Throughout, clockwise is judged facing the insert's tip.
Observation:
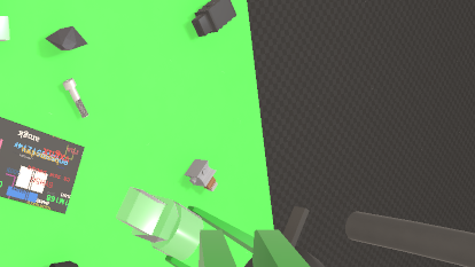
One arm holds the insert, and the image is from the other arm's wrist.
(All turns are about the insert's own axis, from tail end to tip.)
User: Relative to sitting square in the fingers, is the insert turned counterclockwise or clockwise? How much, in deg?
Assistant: Clockwise, 1°
